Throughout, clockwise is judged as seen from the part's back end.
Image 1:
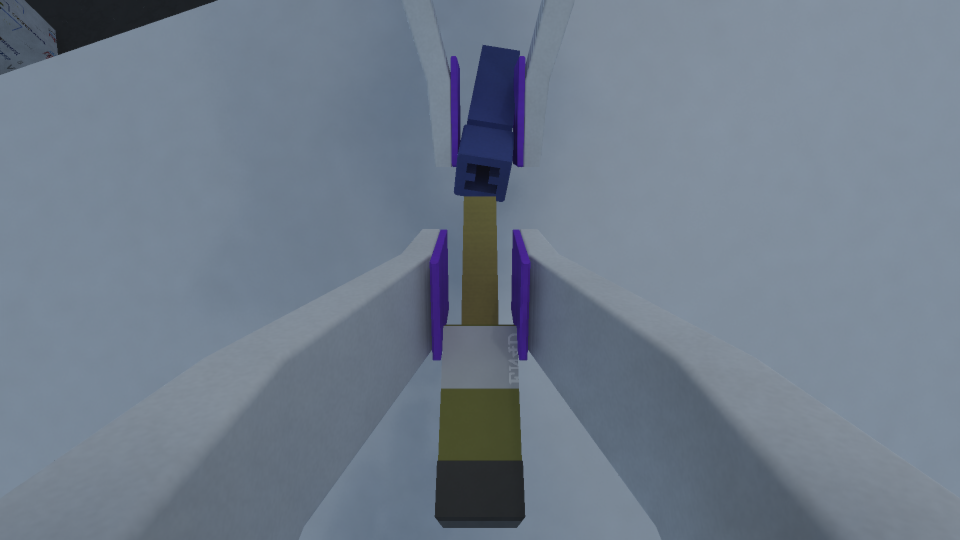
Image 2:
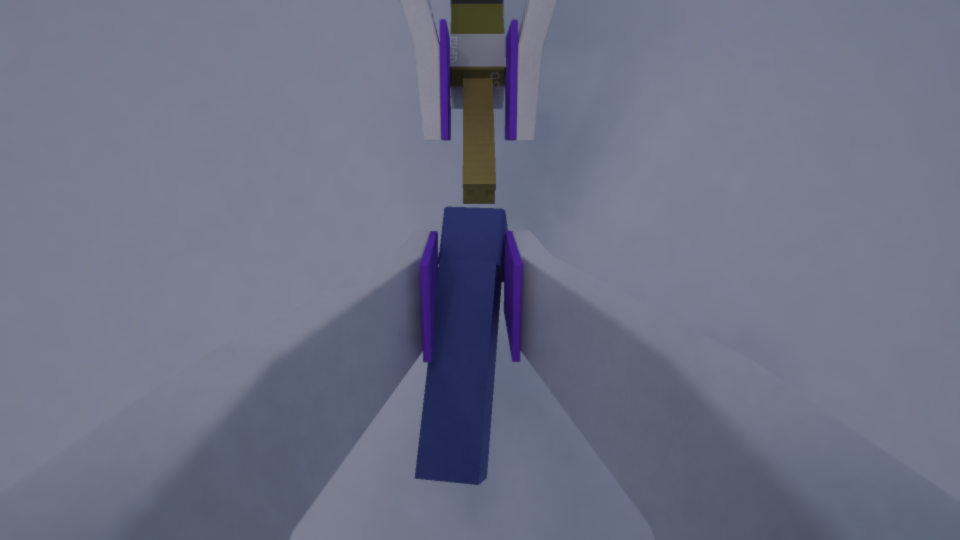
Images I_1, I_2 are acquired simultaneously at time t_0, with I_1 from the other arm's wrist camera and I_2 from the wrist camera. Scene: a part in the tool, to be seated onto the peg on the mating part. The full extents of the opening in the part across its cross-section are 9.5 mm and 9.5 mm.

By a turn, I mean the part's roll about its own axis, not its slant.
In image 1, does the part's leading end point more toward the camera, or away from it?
Toward
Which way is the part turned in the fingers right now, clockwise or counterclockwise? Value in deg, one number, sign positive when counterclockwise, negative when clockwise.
6.8
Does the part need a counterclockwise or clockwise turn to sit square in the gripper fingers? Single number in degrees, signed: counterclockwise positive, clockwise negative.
-6.8
